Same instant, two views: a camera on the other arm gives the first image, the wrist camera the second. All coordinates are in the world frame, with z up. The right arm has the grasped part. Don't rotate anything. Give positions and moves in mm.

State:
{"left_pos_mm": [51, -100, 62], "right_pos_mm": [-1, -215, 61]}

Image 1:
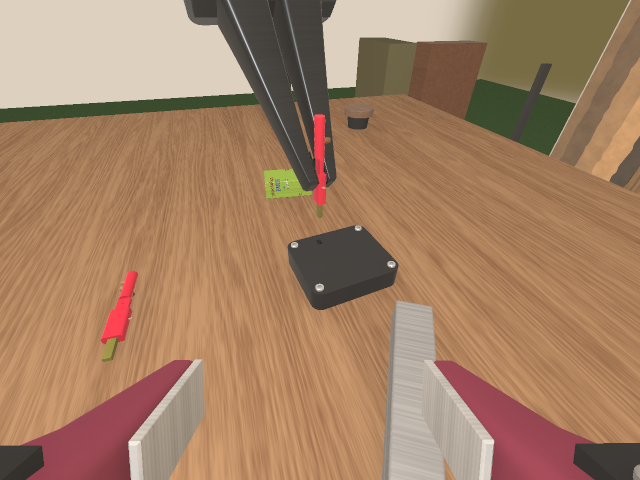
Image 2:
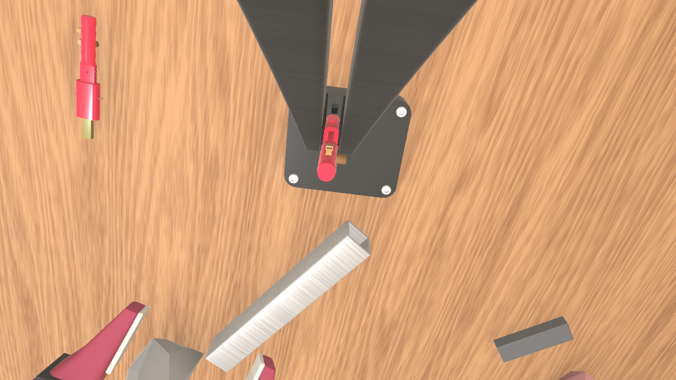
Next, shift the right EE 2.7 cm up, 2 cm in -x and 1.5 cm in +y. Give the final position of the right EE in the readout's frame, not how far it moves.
[-21, -200, 88]
